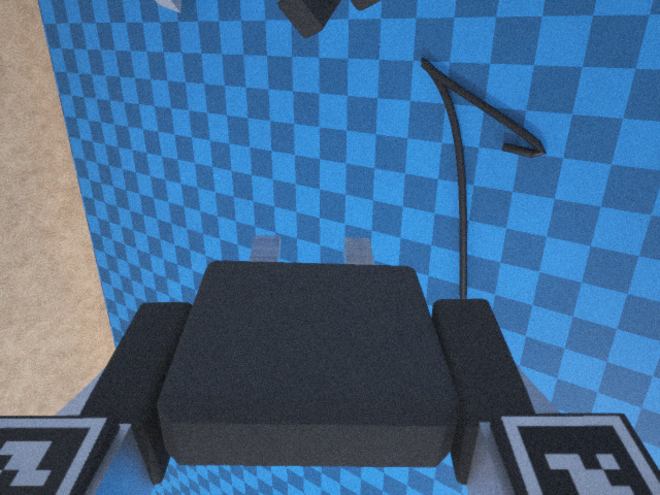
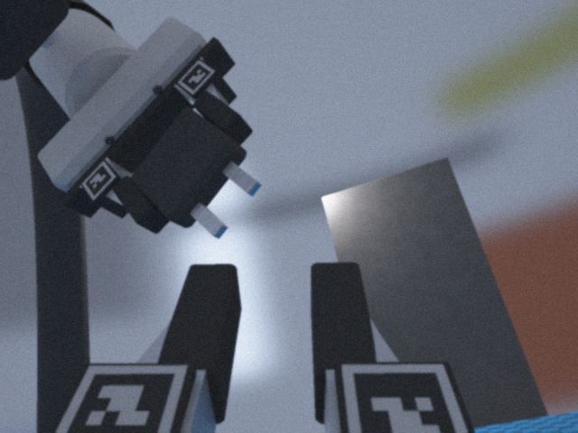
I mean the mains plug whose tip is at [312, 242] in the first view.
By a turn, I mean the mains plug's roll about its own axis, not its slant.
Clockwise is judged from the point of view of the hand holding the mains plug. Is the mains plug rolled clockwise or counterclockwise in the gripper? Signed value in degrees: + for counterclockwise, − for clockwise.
-4.5
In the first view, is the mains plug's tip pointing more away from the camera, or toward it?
Away
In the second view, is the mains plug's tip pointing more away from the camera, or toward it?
Toward
